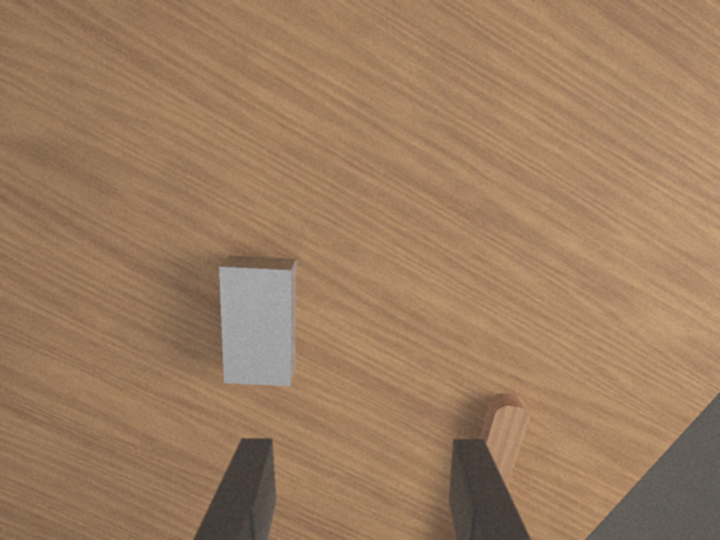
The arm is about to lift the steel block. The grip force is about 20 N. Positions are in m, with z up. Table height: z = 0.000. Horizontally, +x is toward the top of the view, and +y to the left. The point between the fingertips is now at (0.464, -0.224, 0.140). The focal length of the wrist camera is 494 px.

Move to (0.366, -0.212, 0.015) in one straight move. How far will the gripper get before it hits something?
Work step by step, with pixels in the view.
Path of the gripper's tip: (362, 470) to (338, 457)
Height above the table: 0.140 m to 0.015 m
Nothing is in the way.
Answer: All the way
